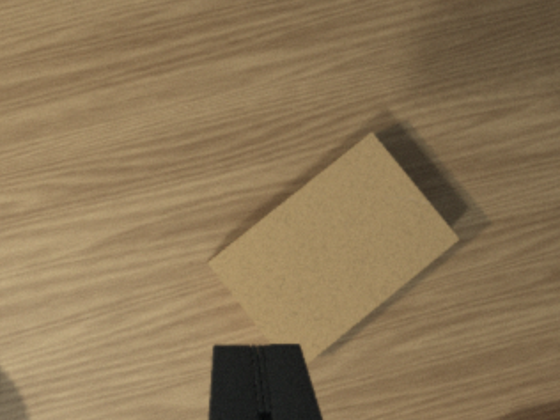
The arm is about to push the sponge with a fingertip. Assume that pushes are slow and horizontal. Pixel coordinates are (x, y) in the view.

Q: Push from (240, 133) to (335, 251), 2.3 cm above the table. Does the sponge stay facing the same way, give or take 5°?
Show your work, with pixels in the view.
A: In the view, it goes mostly down.
The center of mass is at (328, 250).
The push's line passes through the center of mass.
Pushing down, through the center of mass, slides it with almost no turn.
Answer: Yes
